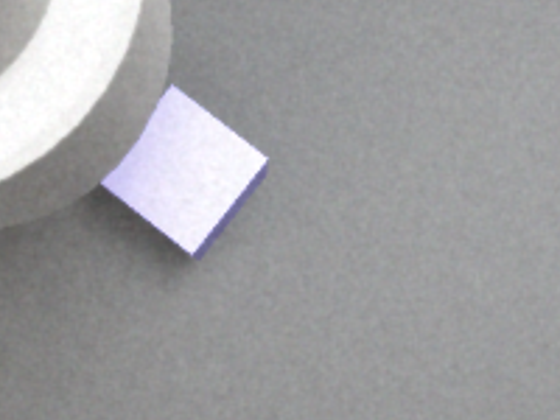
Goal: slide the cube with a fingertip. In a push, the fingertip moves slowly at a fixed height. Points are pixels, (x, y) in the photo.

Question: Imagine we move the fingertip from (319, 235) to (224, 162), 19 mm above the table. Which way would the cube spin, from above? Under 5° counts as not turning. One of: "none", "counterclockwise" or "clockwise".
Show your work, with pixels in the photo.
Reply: In the photo, it goes mostly left.
The center of mass is at (186, 176).
The push's line passes above the center of mass.
Pushing left, above the center of mass, turns it counterclockwise.
Answer: counterclockwise
